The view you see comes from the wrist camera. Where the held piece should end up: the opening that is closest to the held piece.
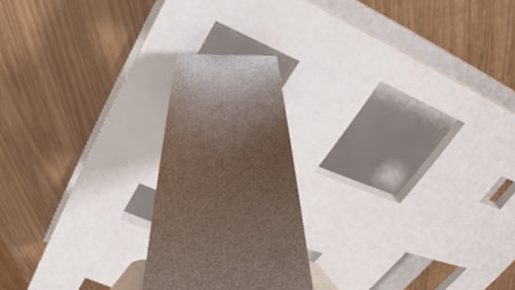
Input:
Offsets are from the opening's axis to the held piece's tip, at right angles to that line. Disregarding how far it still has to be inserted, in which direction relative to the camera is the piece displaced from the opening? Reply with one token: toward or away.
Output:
away
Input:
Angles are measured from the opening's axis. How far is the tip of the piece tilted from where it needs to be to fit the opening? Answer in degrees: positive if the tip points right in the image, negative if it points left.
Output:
+2°
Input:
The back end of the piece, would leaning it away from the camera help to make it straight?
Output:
No
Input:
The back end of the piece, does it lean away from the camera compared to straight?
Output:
Yes
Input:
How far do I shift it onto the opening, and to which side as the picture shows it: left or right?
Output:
4 mm to the right
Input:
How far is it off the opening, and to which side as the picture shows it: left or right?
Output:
4 mm to the left
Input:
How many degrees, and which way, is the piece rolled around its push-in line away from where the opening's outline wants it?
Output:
27° counterclockwise.
